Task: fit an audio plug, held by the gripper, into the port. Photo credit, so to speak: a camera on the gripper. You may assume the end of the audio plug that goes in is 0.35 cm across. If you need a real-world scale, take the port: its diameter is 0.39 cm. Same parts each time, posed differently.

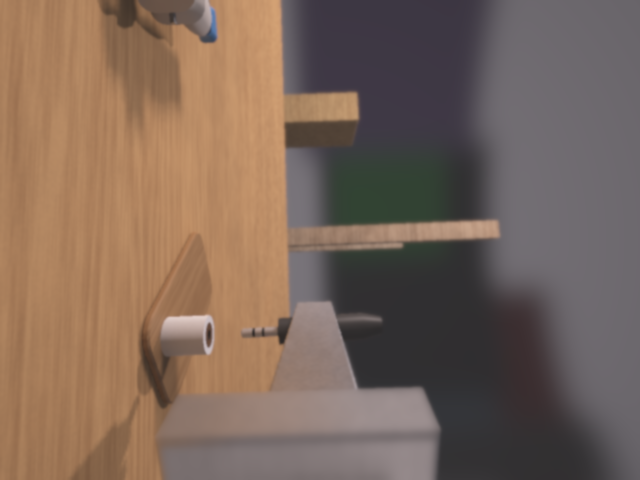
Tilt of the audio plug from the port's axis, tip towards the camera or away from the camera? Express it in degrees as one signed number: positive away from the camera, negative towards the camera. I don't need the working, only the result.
0
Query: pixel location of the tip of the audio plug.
(241, 333)
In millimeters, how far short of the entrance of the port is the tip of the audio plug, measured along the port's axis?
12 mm

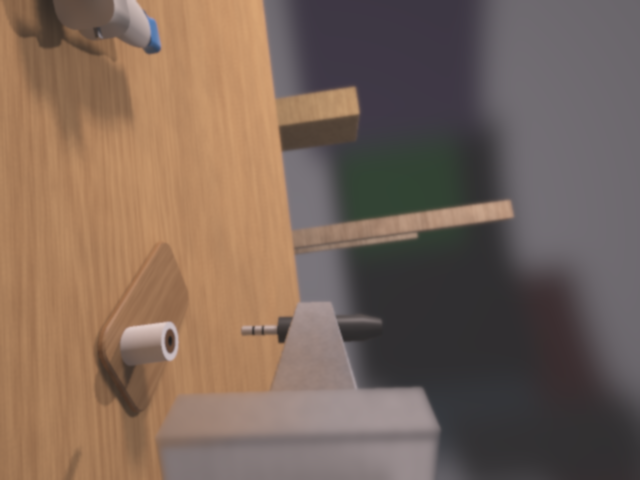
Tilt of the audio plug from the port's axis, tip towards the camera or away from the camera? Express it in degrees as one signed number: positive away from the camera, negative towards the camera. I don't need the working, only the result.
-3
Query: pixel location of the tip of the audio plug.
(241, 331)
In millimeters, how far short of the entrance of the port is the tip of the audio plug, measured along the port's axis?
27 mm

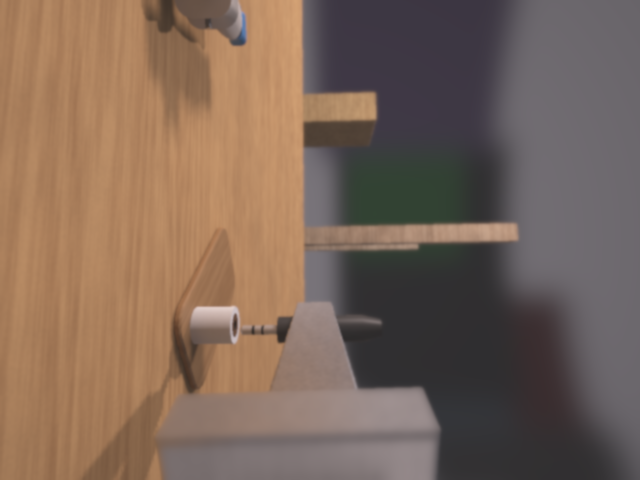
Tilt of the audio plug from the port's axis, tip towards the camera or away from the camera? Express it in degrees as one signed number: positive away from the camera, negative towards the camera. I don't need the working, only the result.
0
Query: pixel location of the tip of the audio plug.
(241, 330)
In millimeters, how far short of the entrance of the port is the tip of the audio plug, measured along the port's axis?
3 mm

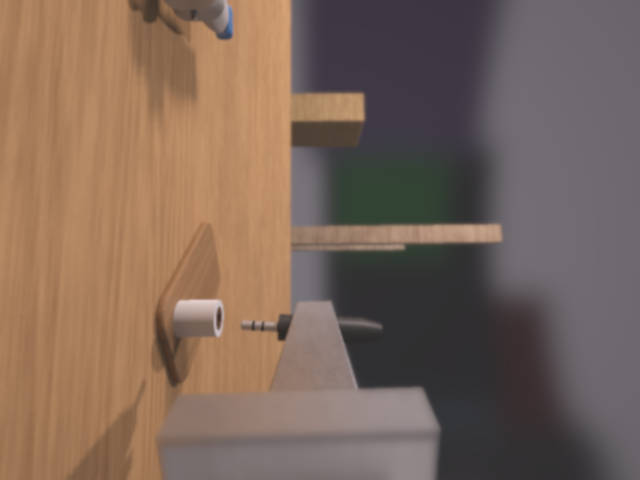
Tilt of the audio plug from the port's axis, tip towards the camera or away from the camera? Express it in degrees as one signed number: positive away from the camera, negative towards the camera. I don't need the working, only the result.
-1
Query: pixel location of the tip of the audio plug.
(241, 325)
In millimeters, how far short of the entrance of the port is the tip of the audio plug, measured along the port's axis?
10 mm

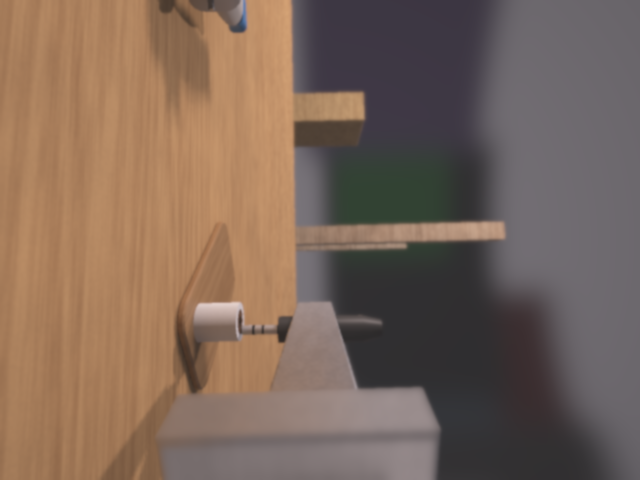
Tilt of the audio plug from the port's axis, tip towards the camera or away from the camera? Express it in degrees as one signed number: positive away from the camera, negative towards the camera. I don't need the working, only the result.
0
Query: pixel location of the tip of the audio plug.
(241, 330)
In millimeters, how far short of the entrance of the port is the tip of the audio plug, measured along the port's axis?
0 mm

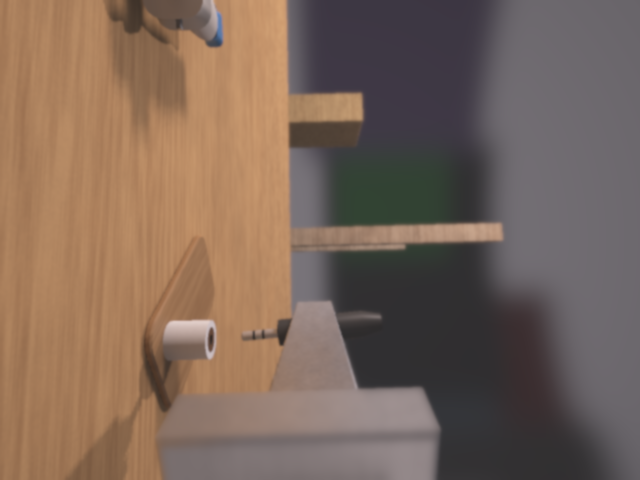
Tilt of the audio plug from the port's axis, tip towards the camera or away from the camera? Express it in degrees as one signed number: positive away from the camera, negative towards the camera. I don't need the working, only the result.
2
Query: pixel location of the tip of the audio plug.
(242, 336)
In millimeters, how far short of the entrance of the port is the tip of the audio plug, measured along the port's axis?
11 mm

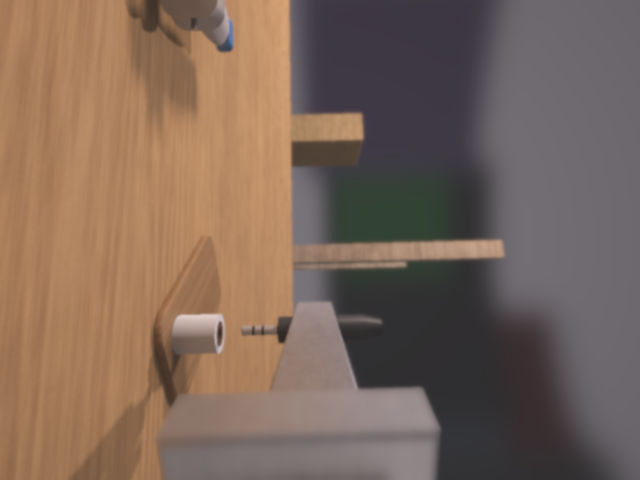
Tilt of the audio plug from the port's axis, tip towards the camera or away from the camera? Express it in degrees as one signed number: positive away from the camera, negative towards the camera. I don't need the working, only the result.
0
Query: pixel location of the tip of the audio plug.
(241, 331)
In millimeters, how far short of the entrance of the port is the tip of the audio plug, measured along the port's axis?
8 mm

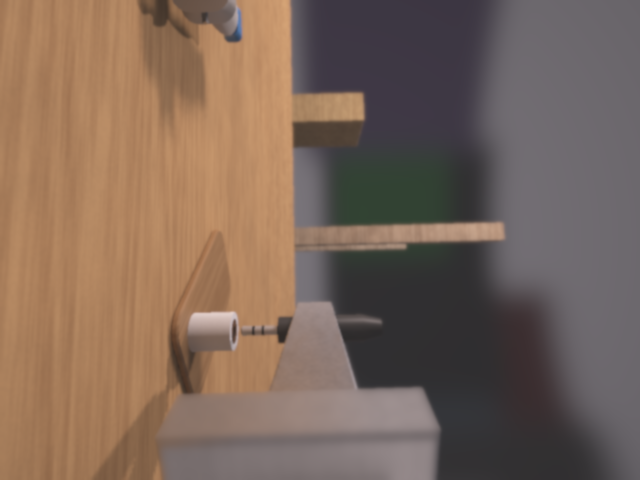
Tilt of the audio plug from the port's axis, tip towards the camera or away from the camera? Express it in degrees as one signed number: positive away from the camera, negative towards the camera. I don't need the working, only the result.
0
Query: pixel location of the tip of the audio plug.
(241, 331)
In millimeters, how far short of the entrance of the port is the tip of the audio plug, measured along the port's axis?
3 mm
